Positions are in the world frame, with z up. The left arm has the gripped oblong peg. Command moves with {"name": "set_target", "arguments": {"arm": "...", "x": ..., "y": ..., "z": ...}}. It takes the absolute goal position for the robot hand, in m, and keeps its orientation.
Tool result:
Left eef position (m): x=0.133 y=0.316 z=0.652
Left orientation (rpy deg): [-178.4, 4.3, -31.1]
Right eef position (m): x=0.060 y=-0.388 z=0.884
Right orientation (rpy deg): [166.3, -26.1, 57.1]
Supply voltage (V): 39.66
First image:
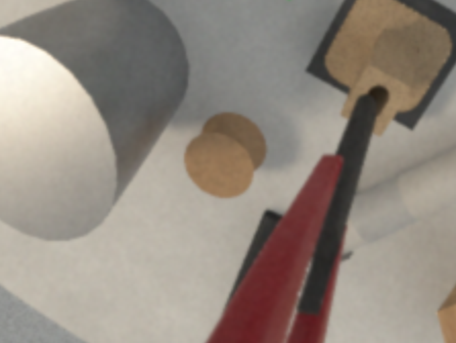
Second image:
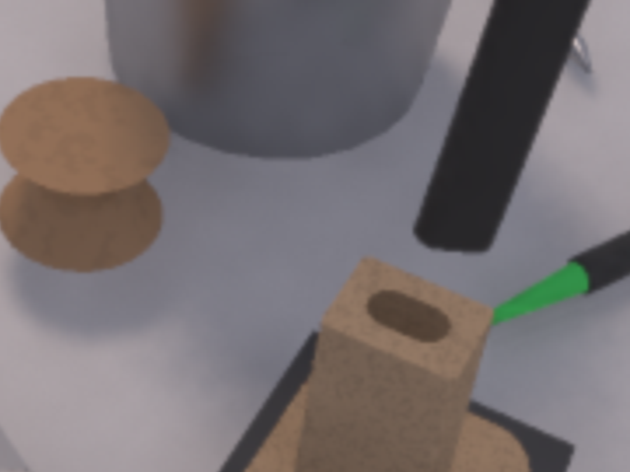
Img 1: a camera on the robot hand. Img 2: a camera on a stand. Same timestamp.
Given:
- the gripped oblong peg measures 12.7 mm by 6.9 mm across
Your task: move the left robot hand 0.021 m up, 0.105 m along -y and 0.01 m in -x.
{"name": "set_target", "arguments": {"arm": "left", "x": 0.123, "y": 0.211, "z": 0.673}}
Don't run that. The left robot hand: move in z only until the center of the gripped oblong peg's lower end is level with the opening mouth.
{"name": "set_target", "arguments": {"arm": "left", "x": 0.133, "y": 0.316, "z": 0.634}}
